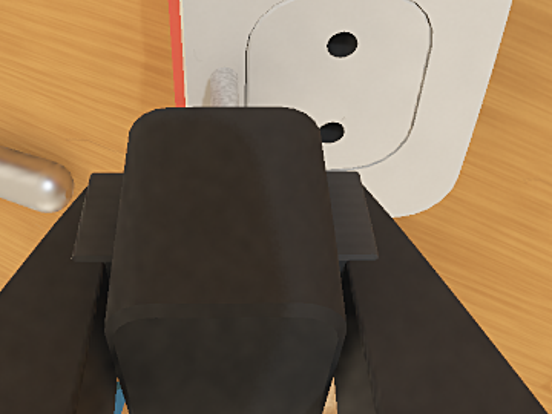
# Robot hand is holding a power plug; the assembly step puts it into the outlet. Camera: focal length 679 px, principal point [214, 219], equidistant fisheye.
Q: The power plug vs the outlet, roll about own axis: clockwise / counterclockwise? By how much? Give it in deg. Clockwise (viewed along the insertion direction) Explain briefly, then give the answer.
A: Across its leading end, its midline runs from [212, 121] to [237, 121]
Matched to the outlet, that would run from [212, 121] to [237, 121]
So it's rolled about 0°
=> 0 degrees
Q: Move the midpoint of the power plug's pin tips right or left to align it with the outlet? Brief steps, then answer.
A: Leading end at [224, 121], outlet at [336, 91]
Gap along the axis ≈ 1.9 mm
Pushed straight in, it lands at [223, 113]
Its miss has a component of 115.4 px left
Scale that way ≈ 5.93 px/mm
Offset = 115.4 / 5.93 = 19.5 mm
=> Right
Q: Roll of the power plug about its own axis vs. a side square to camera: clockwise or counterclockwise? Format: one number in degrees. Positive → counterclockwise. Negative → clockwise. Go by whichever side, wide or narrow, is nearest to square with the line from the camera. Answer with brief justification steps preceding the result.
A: Across its leading end, its midline runs from [212, 121] to [237, 121]
Square to the camera, that would run from [212, 121] to [237, 121]
So it's rolled about 0°
=> 0
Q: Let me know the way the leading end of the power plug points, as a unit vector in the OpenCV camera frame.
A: [0.01, -0.76, 0.65]
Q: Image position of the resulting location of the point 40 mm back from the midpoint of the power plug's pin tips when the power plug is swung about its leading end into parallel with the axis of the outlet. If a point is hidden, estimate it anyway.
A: [253, 326]
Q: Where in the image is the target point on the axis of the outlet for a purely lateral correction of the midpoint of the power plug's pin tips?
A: [338, 98]
